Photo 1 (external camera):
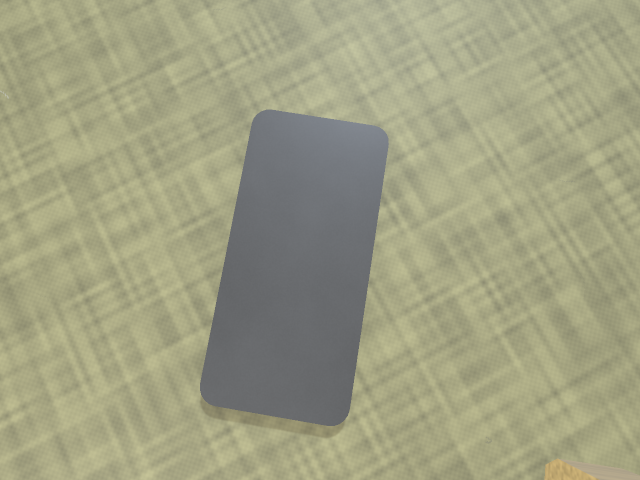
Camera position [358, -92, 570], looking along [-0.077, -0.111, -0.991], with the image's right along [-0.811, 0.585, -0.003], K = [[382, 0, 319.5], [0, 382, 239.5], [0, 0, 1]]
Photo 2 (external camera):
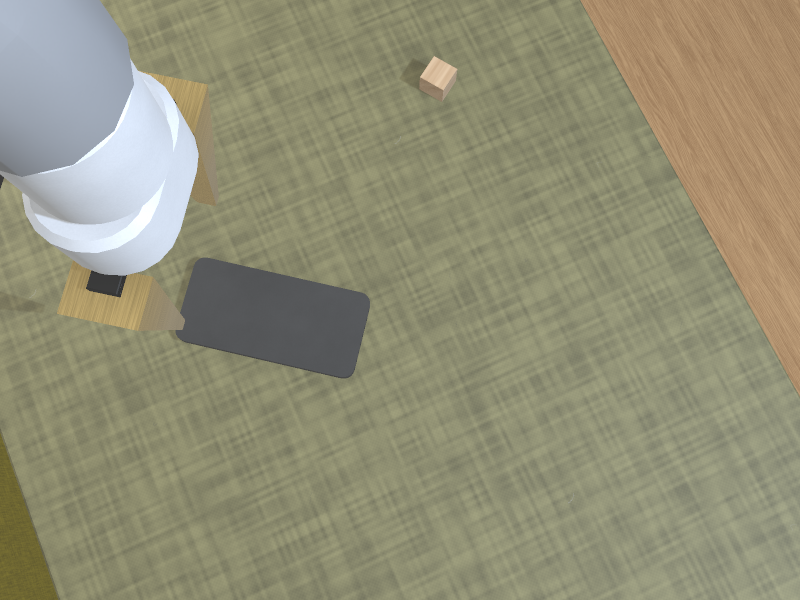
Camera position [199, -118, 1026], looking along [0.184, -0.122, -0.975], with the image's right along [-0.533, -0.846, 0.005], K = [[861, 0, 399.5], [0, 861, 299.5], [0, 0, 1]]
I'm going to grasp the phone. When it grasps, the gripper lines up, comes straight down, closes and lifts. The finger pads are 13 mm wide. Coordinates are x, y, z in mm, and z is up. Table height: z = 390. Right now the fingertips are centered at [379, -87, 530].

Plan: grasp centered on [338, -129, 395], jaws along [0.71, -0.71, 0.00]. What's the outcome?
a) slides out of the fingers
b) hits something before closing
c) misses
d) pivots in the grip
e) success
e
